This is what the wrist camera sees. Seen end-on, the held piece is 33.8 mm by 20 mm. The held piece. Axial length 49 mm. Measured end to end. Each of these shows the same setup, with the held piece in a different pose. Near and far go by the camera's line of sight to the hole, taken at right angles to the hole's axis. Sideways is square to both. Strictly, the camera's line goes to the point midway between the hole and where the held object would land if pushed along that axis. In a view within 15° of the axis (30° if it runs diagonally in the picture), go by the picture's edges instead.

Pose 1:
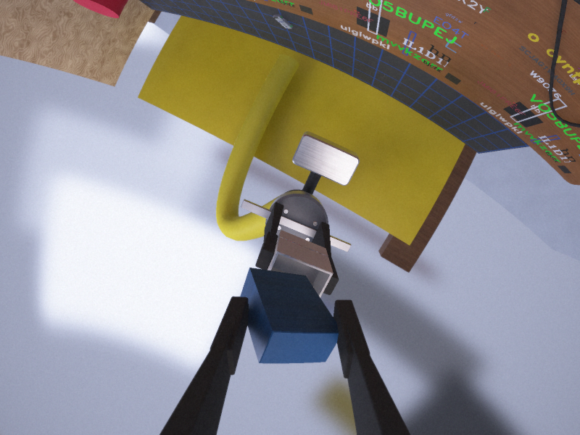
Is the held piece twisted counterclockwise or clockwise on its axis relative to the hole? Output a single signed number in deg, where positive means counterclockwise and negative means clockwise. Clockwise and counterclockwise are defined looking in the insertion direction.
4
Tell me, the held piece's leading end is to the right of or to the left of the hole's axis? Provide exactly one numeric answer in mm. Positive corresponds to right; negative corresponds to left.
-14.3
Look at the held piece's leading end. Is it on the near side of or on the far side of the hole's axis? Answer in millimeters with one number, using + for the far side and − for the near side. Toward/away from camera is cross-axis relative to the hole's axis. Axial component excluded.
-4.1
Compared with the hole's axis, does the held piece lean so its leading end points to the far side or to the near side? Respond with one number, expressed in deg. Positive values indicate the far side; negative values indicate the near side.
-8
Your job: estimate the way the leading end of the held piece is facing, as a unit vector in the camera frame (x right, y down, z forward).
[-0.30, -0.37, 0.88]

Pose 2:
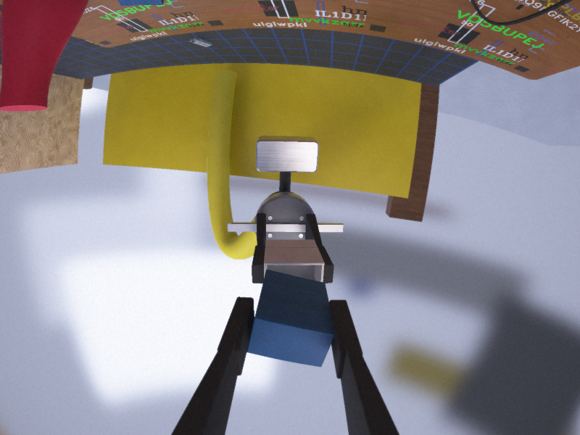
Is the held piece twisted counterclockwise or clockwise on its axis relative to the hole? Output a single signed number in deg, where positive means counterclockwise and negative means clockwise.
-13
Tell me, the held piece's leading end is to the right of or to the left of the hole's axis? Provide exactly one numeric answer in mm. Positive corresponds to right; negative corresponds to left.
-2.3
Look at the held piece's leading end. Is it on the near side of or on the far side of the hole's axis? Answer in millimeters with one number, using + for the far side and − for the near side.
-4.2
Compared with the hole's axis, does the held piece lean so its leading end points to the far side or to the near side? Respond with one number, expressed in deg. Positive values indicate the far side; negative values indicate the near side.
1
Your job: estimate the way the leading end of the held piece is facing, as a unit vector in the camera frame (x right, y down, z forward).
[0.02, -0.23, 0.97]

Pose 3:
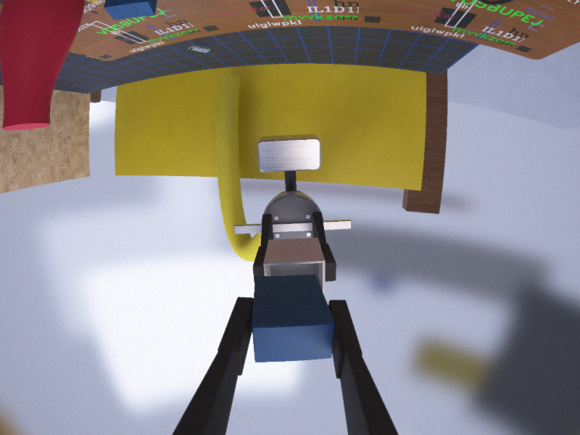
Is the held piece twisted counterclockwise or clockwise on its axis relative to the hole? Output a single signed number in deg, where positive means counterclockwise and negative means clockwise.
-3
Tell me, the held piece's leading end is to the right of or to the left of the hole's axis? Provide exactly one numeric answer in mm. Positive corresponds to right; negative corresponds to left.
-5.8
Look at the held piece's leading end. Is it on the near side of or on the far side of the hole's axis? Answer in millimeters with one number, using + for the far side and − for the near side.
-2.4
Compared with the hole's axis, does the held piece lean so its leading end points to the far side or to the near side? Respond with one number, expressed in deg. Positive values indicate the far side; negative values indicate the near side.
0
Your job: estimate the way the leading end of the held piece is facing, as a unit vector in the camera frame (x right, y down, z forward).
[-0.09, -0.23, 0.97]

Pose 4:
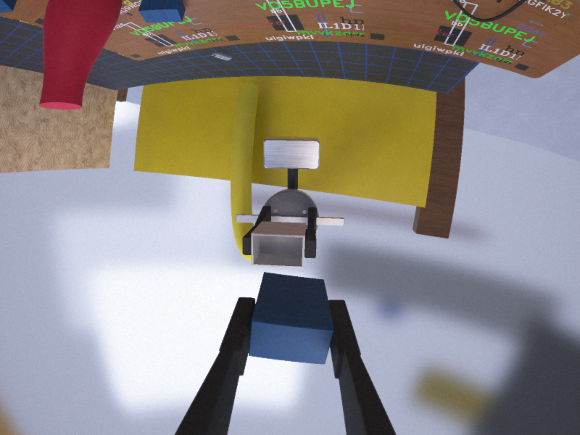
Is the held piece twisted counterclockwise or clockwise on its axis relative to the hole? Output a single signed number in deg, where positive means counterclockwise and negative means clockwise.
-6
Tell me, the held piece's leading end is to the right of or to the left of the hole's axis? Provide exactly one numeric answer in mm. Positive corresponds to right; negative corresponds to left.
14.8
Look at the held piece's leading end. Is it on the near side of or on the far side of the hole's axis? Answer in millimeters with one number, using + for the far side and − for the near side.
7.2
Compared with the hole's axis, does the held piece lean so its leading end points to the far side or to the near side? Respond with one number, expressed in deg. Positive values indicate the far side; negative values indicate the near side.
-3
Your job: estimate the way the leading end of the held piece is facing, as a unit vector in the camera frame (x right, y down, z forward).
[0.02, -0.23, 0.97]

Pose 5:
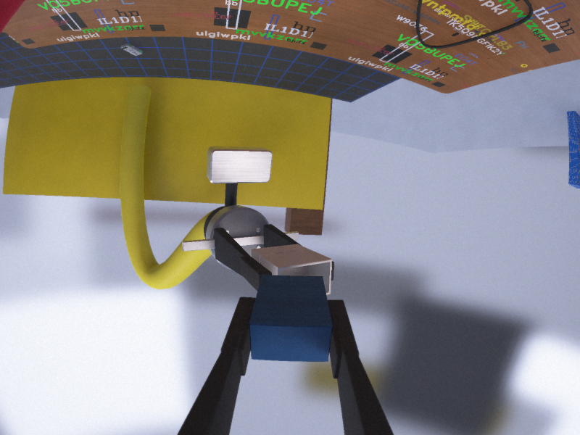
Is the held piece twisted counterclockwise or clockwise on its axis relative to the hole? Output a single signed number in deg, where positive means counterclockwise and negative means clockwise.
0
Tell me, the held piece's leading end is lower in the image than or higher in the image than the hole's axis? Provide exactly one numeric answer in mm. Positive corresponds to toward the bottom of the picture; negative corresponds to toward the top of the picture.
9.4
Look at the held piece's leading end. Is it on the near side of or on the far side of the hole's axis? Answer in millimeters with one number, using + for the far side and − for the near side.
-12.1
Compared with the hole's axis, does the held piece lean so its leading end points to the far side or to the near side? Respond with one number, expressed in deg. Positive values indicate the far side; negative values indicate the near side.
19
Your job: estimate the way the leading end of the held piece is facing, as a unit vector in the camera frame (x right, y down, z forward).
[0.02, -0.23, 0.97]

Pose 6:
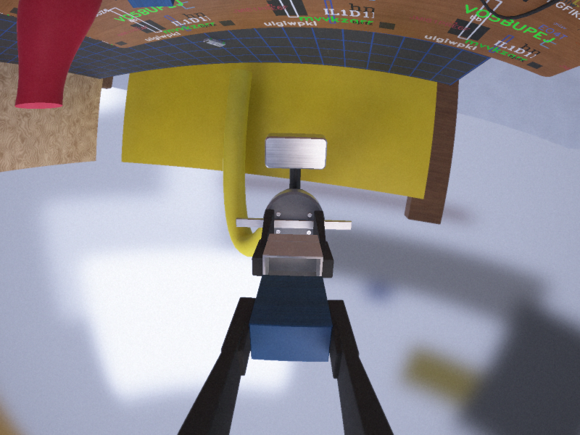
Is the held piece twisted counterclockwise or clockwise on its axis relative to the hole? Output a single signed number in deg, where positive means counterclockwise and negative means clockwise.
0
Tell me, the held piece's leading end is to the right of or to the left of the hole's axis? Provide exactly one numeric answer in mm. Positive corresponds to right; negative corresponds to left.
0.0
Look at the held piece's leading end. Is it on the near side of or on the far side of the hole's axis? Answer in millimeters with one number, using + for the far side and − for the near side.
0.0
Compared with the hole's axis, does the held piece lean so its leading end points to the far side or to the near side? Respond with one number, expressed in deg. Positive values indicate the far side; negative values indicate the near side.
0
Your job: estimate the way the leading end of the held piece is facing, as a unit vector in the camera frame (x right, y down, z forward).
[0.02, -0.23, 0.97]

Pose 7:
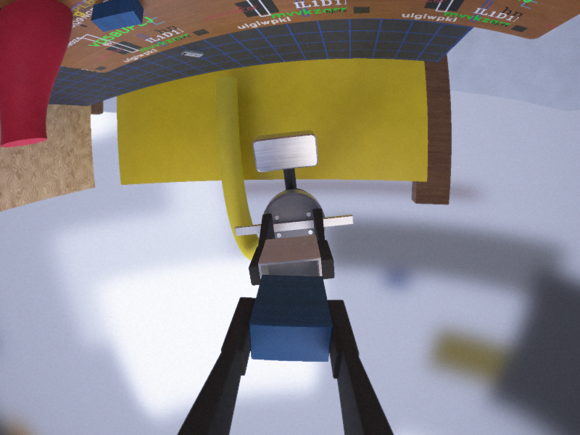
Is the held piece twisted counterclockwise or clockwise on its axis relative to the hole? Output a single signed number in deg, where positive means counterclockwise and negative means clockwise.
-8
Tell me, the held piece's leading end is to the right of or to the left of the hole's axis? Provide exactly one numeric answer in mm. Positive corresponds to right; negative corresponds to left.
0.6
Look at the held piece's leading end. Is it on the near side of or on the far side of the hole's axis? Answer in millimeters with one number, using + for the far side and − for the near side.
0.1
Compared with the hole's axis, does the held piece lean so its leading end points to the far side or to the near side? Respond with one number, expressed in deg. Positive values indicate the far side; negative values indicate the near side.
0
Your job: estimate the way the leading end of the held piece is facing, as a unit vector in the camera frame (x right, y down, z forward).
[0.02, -0.23, 0.97]

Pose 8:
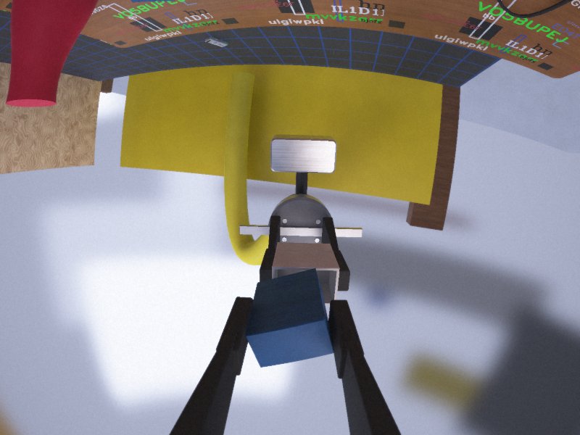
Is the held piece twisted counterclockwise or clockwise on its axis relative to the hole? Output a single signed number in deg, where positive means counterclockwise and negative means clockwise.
17
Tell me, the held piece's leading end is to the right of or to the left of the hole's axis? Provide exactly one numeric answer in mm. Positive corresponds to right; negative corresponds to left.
-8.3
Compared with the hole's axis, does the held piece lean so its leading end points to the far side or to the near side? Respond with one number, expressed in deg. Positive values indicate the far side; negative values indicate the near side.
-3
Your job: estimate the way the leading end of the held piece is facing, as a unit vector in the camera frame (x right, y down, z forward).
[0.00, -0.25, 0.97]
